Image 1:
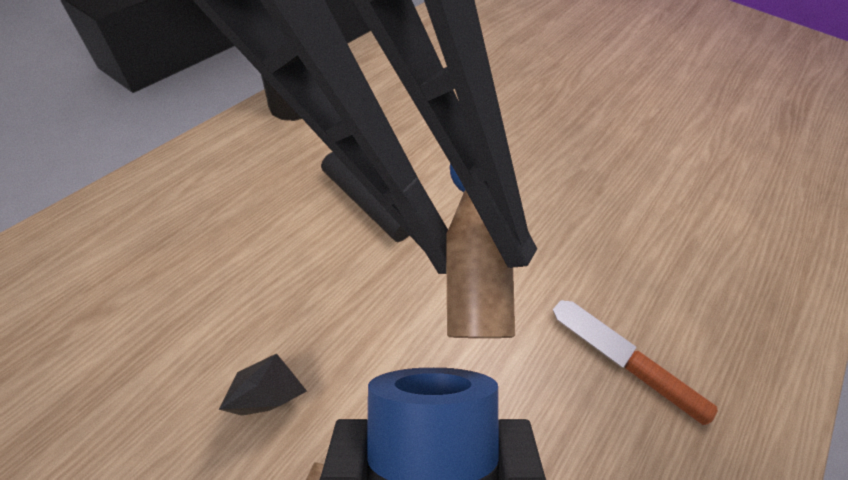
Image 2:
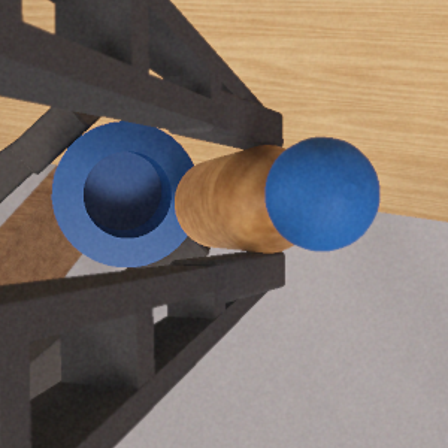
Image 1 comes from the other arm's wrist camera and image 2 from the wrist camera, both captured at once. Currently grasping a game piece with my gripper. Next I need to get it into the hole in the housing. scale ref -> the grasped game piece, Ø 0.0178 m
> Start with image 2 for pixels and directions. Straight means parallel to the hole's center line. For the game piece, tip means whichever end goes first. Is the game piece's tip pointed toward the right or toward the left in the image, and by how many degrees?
Toward the left, 6°
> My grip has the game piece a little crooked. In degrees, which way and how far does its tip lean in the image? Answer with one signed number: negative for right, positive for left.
6°
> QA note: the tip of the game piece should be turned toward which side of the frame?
Right
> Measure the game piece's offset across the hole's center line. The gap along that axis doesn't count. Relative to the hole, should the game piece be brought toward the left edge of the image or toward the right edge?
It should be brought toward the left edge.
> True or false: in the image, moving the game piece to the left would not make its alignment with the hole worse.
True
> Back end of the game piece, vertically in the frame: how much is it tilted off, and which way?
6°, up
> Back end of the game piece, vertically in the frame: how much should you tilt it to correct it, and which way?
6°, down
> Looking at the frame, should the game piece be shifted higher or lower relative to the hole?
Higher
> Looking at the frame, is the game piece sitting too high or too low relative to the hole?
Too low
